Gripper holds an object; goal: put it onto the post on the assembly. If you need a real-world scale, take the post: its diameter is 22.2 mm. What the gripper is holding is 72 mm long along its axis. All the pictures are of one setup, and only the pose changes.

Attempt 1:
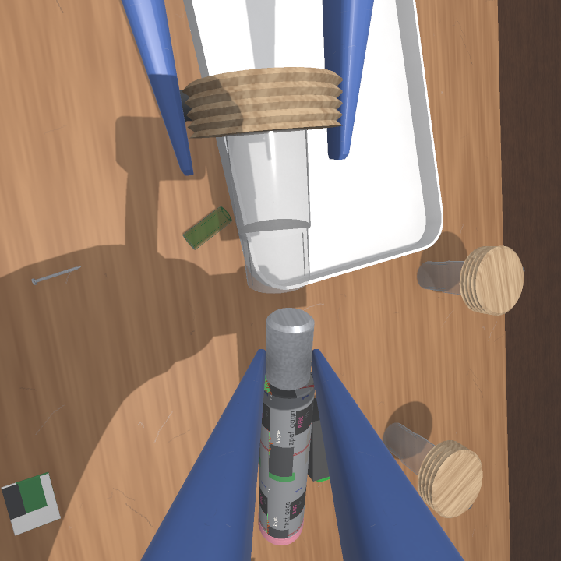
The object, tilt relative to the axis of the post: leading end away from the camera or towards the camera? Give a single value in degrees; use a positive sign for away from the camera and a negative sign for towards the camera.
1.6
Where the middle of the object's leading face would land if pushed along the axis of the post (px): [277, 322]

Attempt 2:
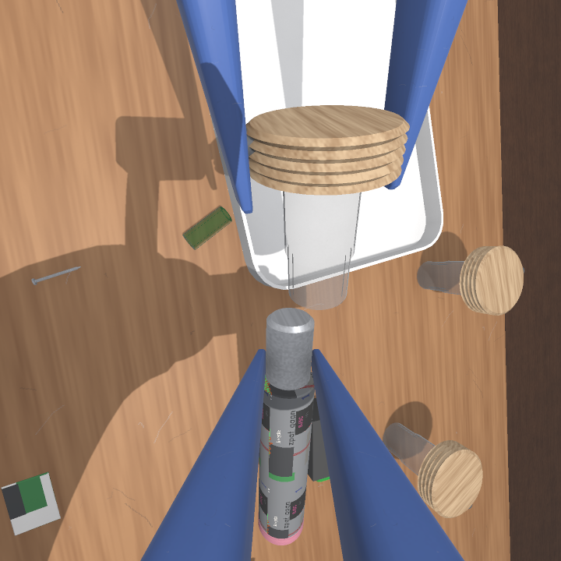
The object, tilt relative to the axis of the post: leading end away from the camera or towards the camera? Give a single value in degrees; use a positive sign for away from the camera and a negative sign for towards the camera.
15.5
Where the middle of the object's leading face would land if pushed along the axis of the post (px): [315, 314]

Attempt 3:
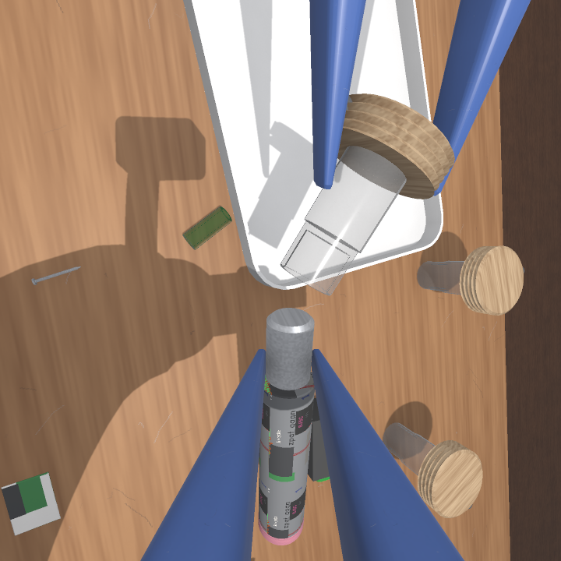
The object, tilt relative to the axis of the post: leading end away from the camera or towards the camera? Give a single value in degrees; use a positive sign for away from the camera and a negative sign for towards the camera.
-14.6
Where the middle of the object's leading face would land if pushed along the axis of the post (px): [302, 315]

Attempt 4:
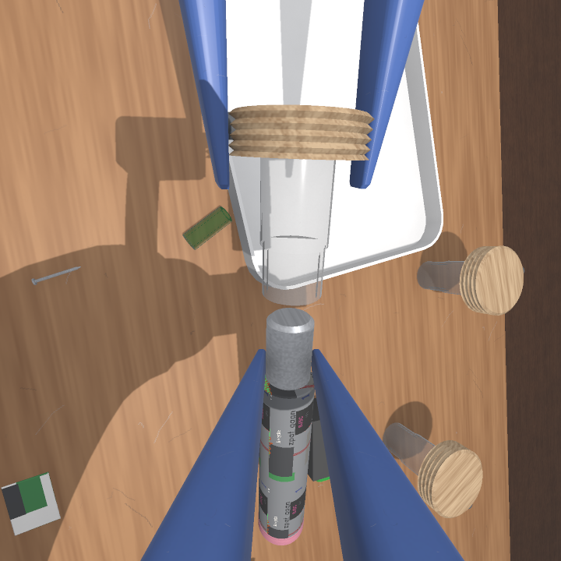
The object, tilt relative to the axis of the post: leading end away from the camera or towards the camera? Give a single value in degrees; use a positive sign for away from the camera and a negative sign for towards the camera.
0.0
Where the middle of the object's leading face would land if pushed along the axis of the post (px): [290, 316]

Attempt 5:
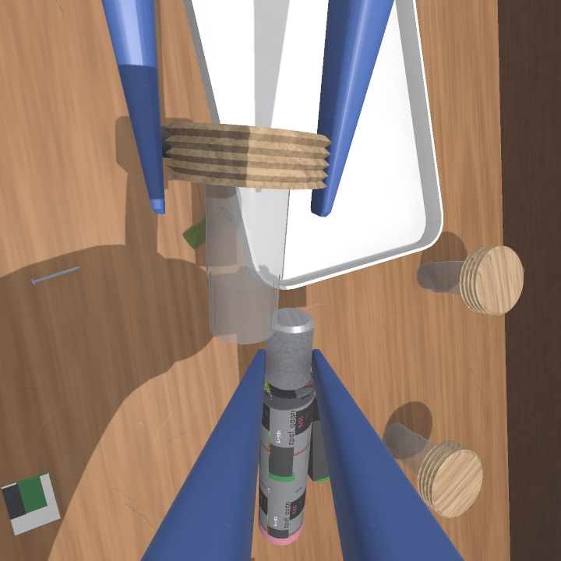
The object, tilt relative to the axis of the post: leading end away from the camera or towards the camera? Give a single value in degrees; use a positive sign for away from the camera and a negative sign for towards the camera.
-0.6
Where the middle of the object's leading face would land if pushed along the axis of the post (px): [243, 337]

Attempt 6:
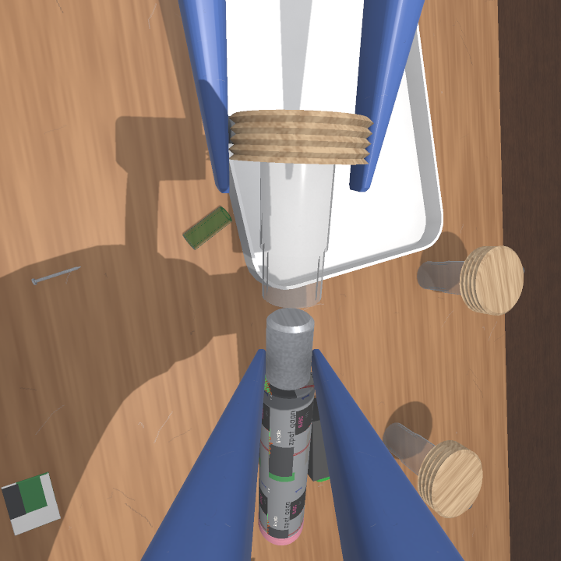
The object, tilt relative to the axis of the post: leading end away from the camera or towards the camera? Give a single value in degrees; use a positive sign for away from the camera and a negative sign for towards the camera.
0.0
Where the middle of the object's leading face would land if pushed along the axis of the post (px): [290, 316]

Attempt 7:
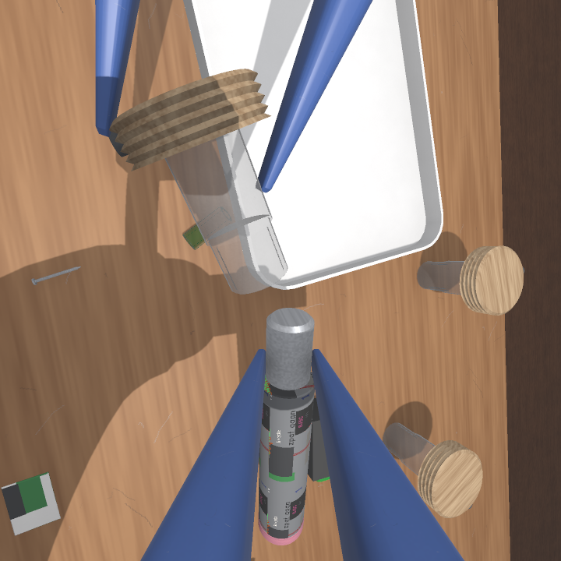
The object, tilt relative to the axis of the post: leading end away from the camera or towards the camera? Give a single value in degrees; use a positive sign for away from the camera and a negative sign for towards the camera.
5.4
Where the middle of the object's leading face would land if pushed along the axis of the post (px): [258, 317]

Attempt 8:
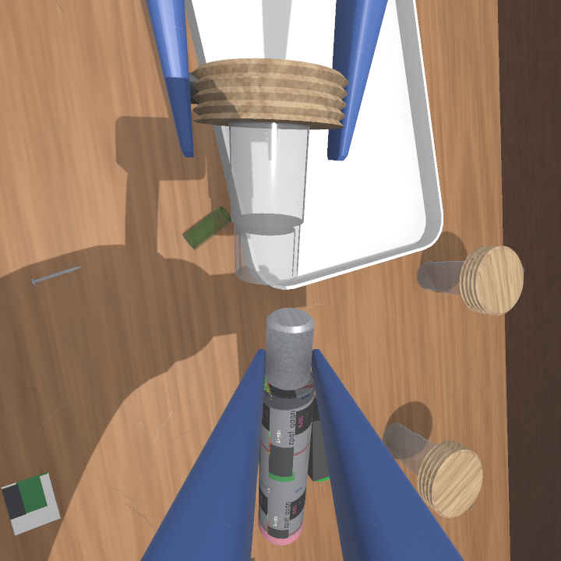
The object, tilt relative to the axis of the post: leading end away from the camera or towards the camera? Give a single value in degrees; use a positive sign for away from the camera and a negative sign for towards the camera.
0.1
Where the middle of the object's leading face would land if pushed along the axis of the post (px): [265, 320]
